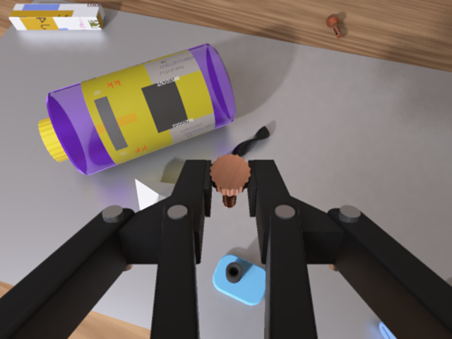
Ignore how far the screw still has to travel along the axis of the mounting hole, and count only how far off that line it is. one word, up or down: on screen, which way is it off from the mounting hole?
up
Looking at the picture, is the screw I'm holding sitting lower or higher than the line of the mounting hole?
higher
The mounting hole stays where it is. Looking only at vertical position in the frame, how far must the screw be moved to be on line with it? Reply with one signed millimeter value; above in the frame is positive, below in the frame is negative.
-10 mm
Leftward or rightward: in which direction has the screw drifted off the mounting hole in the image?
Leftward
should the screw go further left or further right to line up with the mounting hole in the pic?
further right
